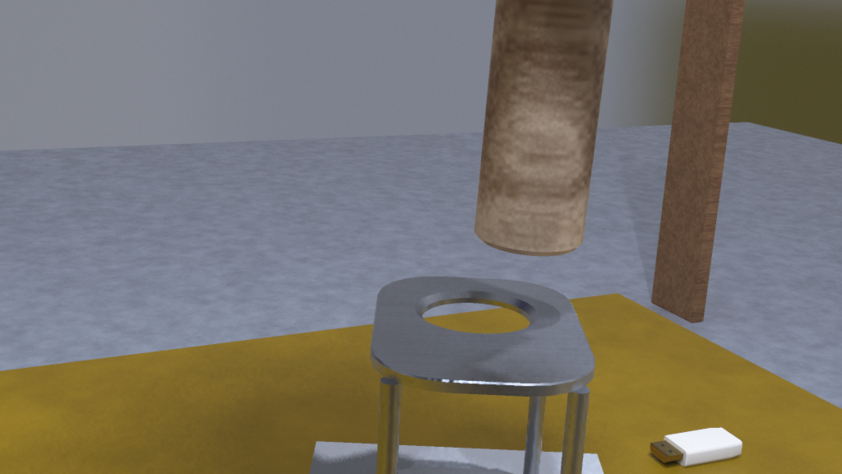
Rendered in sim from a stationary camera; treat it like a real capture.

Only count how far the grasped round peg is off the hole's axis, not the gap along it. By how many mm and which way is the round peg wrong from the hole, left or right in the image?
12.1 mm right
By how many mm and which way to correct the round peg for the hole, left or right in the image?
12.1 mm left
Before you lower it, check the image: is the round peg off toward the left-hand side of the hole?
No
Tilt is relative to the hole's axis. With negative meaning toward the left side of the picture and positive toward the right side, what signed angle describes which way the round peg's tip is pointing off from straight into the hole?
-2°
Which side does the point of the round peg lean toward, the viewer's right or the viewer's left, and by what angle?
The viewer's left, 2°
